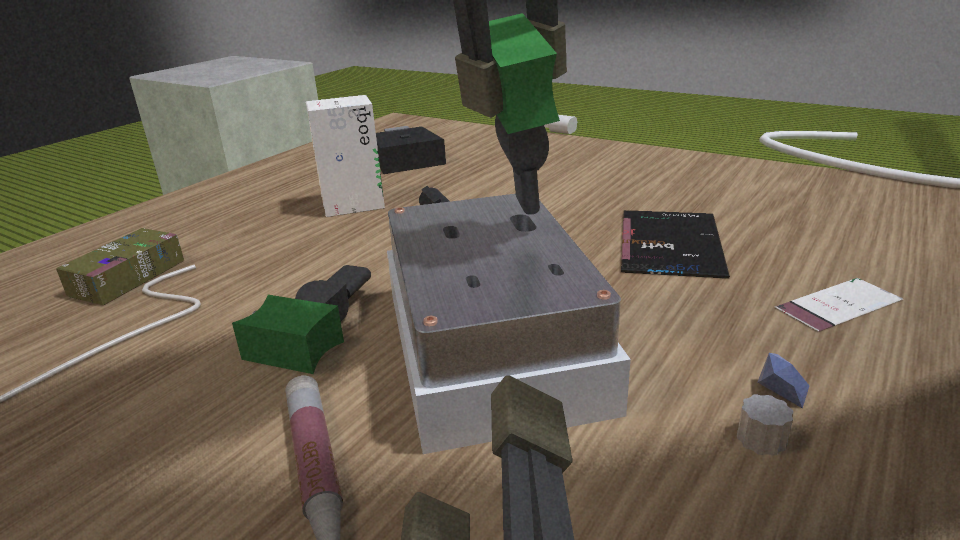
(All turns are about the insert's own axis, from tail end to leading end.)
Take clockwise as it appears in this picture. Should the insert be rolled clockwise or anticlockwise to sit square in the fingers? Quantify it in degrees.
28.2 degrees anticlockwise
